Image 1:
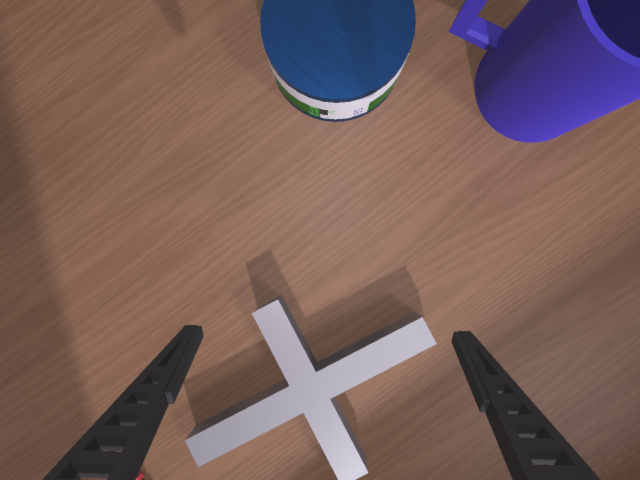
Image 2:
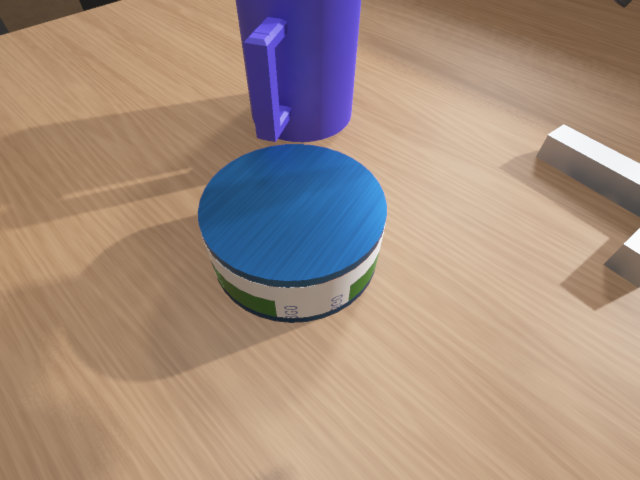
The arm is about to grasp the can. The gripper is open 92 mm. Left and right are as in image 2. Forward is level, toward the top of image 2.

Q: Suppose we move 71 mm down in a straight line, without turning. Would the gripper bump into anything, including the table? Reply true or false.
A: false
